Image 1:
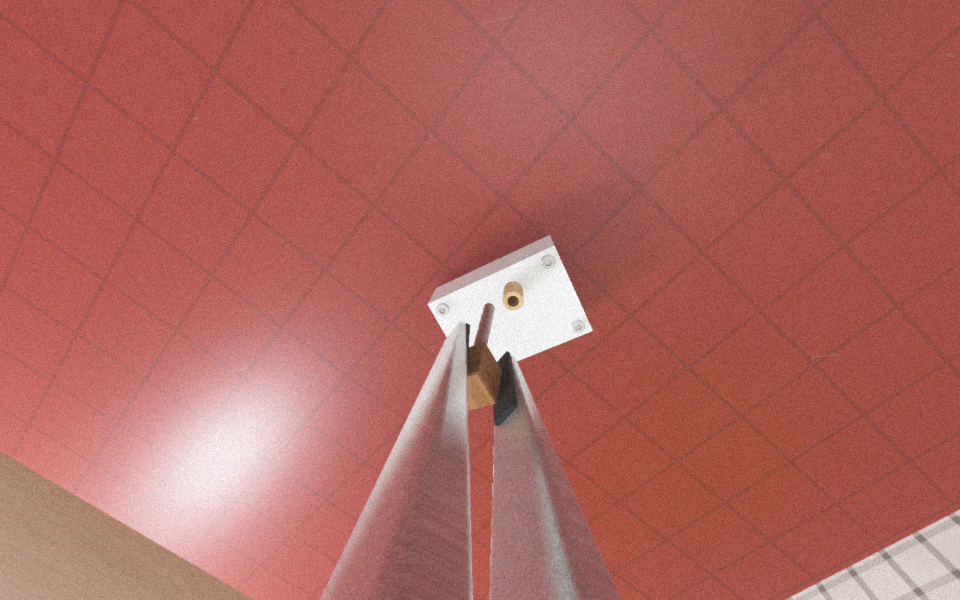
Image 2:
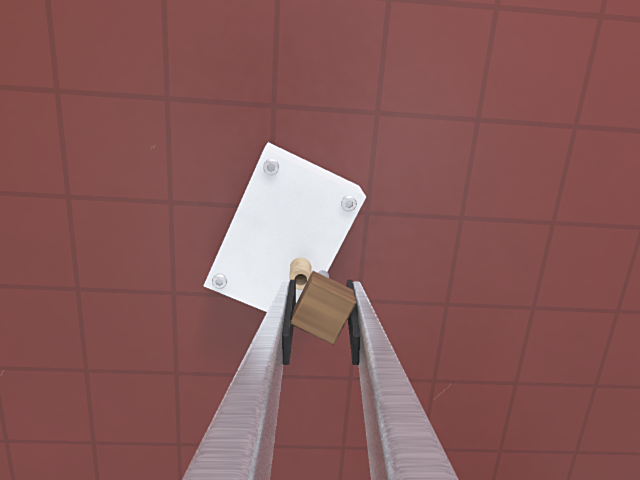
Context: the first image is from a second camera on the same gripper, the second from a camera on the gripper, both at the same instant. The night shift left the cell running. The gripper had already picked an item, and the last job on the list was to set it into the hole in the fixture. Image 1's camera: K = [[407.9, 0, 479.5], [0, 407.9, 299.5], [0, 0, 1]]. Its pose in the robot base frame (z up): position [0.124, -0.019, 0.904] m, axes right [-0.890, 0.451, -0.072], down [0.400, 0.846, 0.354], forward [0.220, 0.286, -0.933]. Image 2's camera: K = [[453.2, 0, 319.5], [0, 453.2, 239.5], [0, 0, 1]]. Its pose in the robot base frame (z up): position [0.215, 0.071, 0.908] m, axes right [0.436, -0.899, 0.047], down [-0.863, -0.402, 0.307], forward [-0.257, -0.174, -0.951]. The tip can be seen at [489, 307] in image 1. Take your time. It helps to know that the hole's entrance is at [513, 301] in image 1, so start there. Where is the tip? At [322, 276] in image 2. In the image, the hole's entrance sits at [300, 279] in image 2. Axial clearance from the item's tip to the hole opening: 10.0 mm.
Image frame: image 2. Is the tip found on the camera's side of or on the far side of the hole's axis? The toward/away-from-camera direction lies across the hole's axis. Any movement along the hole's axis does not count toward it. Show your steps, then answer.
Image 2: tip at [322, 276], hole at [300, 279]
Image 1: tip at [489, 307], hole at [513, 301]
Let g be the gap along the axis, d the offset away from image 2's camera, and s the offset to the right in image 2
s ≈ 8.7 mm
In image 2 it looks -1.2 mm out along the axis: 0.39 g + 0.92 d - 0.06 s = -1.2
In image 1 it looks 2.6 mm out along the axis: 0.36 g - 0.76 d - 0.55 s = 2.6
Solving: g = 10.0 mm, d = -5.0 mm
=> Camera's side

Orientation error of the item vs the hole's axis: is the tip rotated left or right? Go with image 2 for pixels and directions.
Right

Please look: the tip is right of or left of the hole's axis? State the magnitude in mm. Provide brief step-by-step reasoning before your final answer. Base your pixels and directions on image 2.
Tip at [322, 276], hole at [300, 279]
Gap along the axis ≈ 10.0 mm
Pushed straight in, it lands at [321, 266]
Its miss has a component of 21.4 px right
Scale that way ≈ 2.45 px/mm
Offset = 21.4 / 2.45 = 8.7 mm
=> Right, 8.7 mm

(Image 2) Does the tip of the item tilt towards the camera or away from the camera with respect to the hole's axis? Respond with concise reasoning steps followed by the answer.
If it were straight, the item would be seen about 23° from end-on
It's seen about 12° from end-on
Its rear end leans 23 - 12 = 11° towards the camera, so its tip points away from the camera
=> Away

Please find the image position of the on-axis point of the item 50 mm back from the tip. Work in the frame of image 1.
[469, 391]

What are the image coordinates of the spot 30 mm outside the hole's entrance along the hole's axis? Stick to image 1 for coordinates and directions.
[513, 330]

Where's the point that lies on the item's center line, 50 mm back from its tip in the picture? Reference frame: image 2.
[322, 312]

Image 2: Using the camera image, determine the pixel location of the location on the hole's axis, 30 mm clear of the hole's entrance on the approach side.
[301, 313]

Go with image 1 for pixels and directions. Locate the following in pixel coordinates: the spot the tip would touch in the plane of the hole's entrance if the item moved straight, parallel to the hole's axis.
[490, 299]

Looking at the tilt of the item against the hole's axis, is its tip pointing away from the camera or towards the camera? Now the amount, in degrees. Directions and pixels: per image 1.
Towards, 11°

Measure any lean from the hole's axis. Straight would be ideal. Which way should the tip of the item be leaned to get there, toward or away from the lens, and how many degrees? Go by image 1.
Away from the lens, 11°
